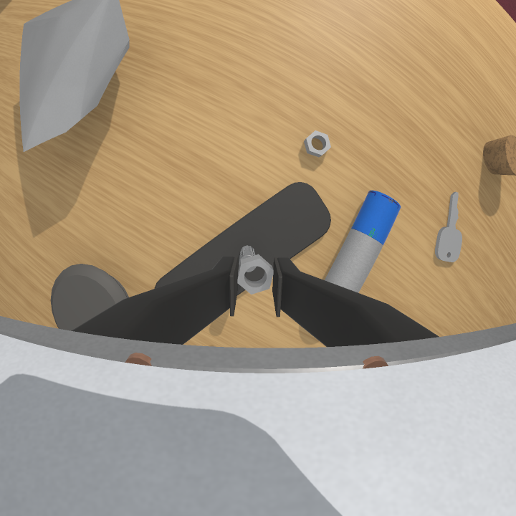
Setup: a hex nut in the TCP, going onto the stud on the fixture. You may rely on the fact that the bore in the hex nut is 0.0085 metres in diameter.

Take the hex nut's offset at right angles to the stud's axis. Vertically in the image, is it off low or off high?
Low

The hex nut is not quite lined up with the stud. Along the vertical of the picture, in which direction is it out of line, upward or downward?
Downward

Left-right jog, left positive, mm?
2 mm

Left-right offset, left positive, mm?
-2 mm

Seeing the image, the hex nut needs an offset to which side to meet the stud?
The left
